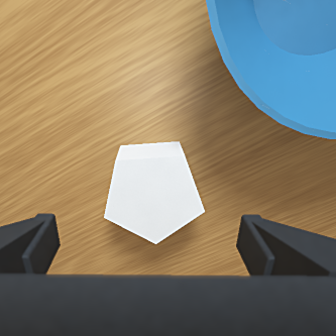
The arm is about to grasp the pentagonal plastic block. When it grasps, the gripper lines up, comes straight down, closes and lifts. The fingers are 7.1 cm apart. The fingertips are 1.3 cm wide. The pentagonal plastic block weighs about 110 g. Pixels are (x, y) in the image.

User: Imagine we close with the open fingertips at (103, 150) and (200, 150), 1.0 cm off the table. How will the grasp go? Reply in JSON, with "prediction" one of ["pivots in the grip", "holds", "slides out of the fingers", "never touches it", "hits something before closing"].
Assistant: {"prediction": "holds"}
